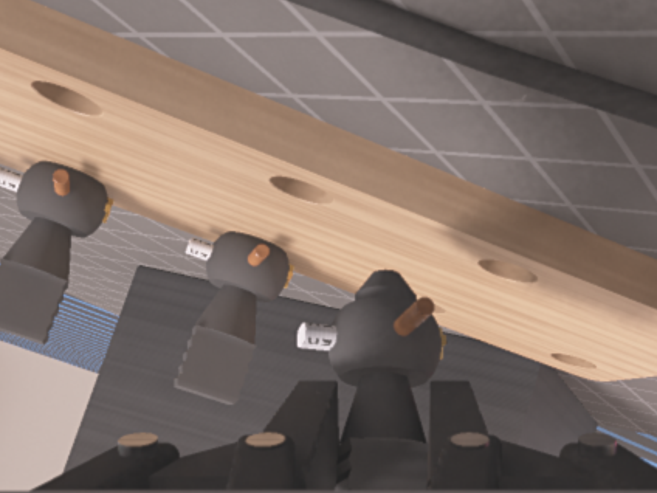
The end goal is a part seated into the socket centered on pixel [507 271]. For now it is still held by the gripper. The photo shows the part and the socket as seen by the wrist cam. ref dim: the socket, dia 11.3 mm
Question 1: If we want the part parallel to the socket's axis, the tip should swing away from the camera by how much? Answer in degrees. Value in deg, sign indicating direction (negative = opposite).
-7
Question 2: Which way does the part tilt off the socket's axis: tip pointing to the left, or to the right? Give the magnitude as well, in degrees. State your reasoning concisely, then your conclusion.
Tip at (386, 274)
30 mm back along its center line: (383, 460)
If it were straight, that would be at (329, 455)
The difference has a component of 53.9 px to the right
At about 6.55 px/mm, that's 53.9 / 6.55 = 8.2 mm
Its tail end leans asin(8.2 / 30) = 16° that way, so its tip points to the left
Answer: left, 16°
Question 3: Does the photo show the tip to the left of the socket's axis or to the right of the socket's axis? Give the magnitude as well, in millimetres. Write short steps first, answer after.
Tip at (386, 274), socket at (507, 271)
Gap along the axis ≈ 12.1 mm
Pushed straight in, it lands at (408, 204)
Its miss has a component of 114.3 px to the left
Scale that way ≈ 5.81 px/mm
Offset = 114.3 / 5.81 = 19.7 mm
Answer: left, 19.7 mm
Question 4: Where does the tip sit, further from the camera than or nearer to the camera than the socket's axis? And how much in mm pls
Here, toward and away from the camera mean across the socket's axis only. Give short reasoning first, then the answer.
Tip at (386, 274), socket at (507, 271)
Gap along the axis ≈ 12.1 mm
Pushed straight in, it lands at (408, 204)
Its miss has a component of 35.0 px nearer to the camera
Scale that way ≈ 1.65 px/mm
Offset = 35.0 / 1.65 = 21.2 mm
Answer: nearer, 21.2 mm
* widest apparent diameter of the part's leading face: 29 px
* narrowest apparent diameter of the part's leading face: 10 px
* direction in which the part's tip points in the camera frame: [0.00, -0.96, 0.29]
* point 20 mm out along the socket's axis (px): (477, 375)
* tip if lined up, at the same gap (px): (489, 334)
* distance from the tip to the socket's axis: 28.9 mm
